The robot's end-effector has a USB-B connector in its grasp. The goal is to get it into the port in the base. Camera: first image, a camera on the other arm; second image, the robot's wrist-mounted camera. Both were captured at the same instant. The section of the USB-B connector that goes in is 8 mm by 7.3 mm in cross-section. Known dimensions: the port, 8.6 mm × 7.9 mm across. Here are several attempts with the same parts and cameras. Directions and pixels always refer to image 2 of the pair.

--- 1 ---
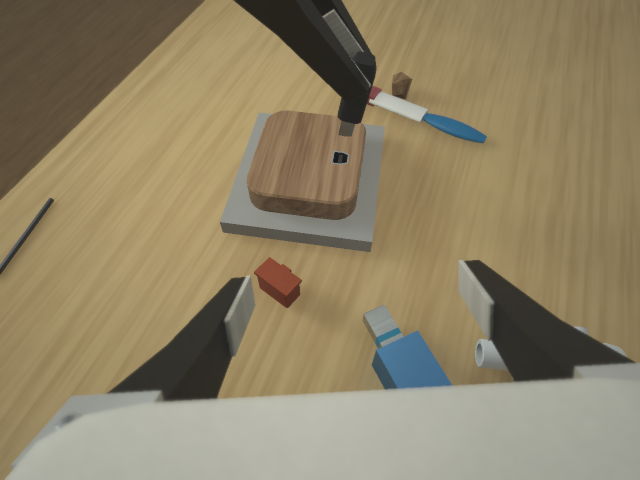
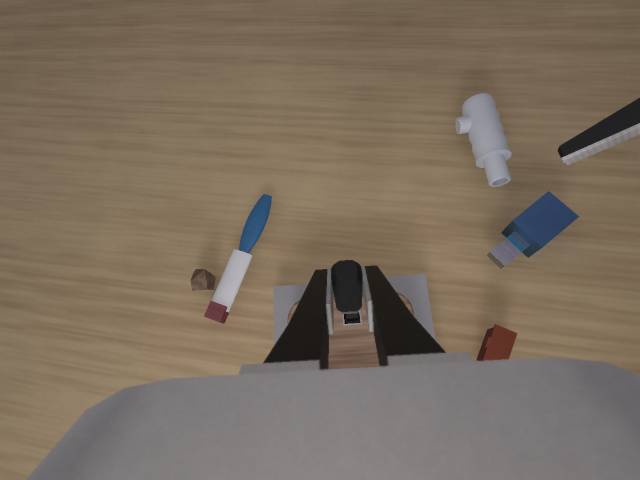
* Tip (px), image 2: (349, 306)

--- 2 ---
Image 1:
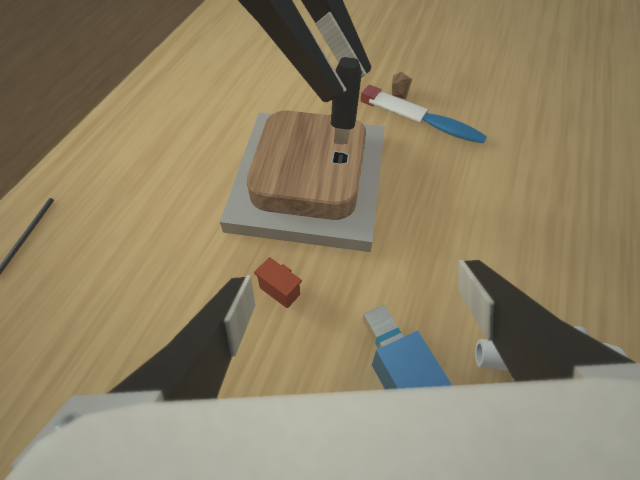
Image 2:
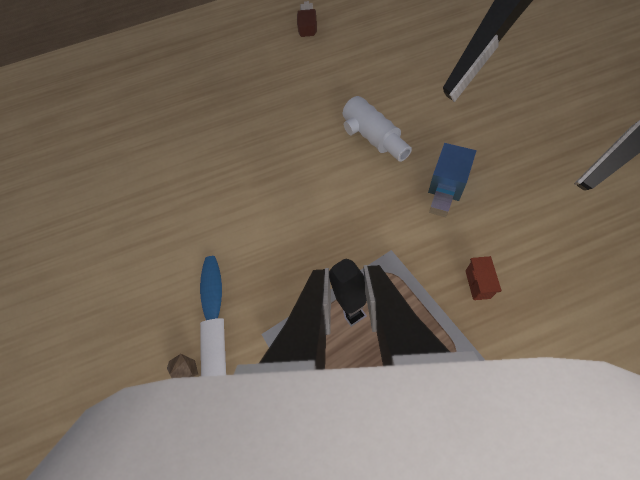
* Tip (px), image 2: (352, 306)

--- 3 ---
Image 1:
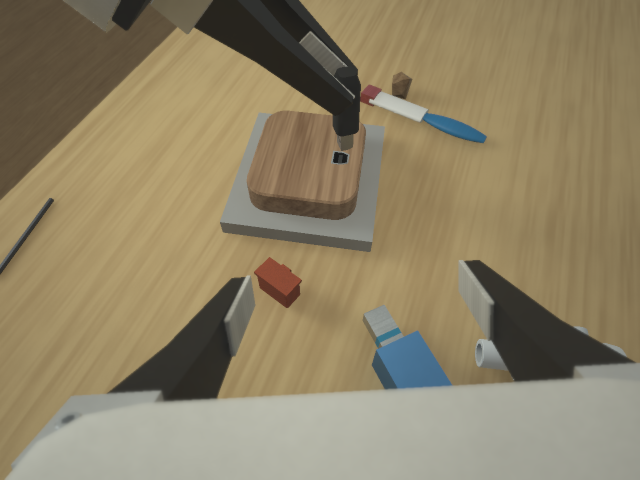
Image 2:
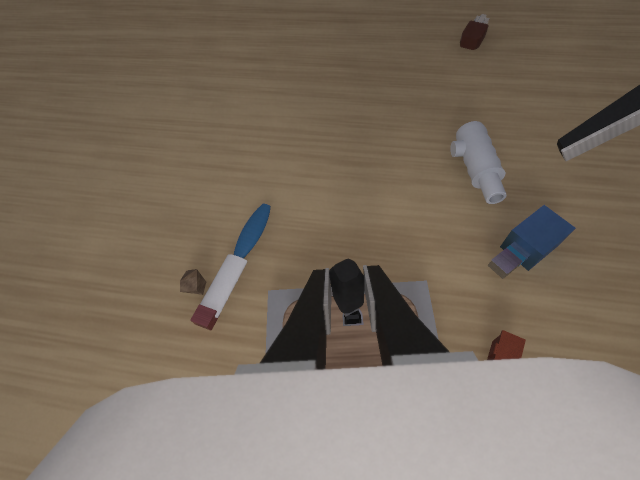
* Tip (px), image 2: (349, 306)

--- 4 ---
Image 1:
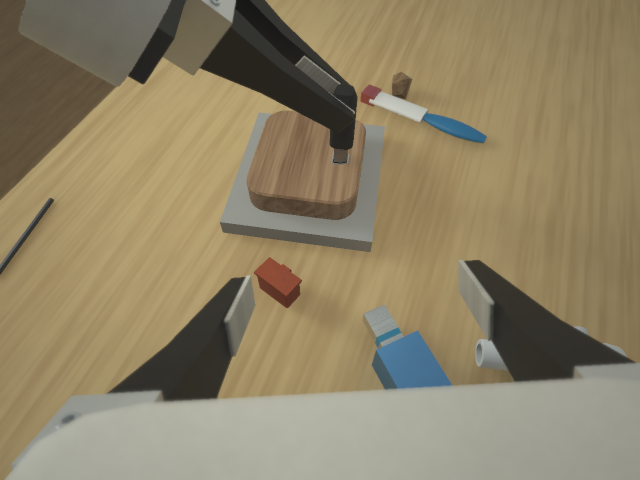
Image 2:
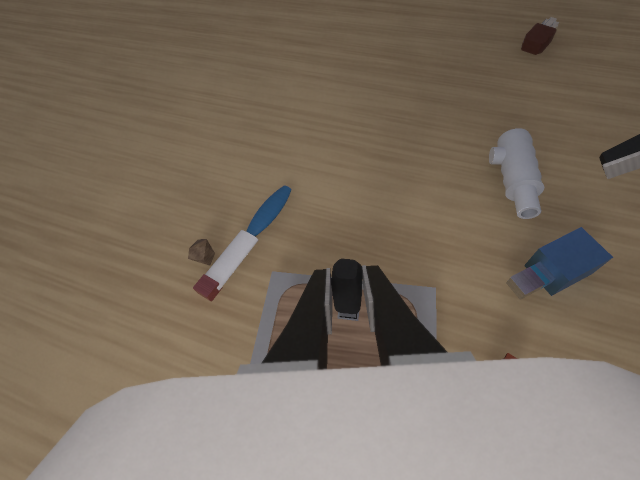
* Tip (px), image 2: (348, 309)

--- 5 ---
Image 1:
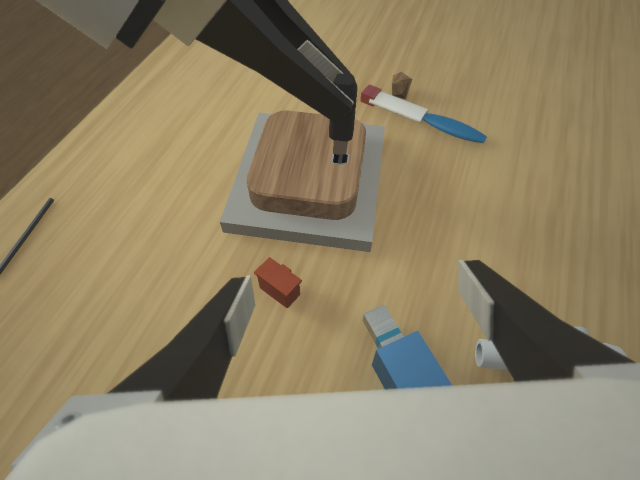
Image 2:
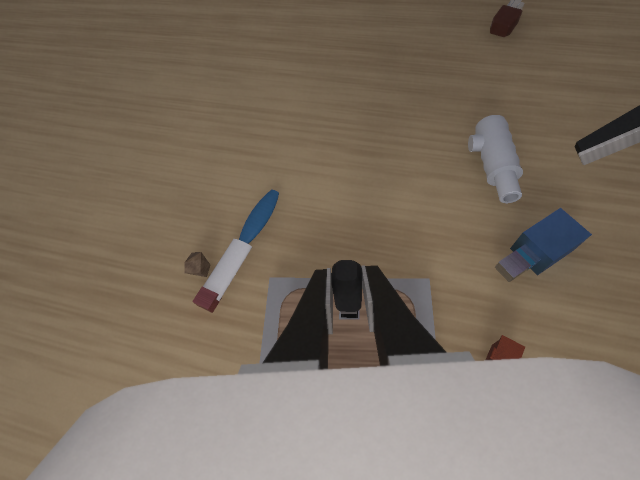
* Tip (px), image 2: (349, 307)
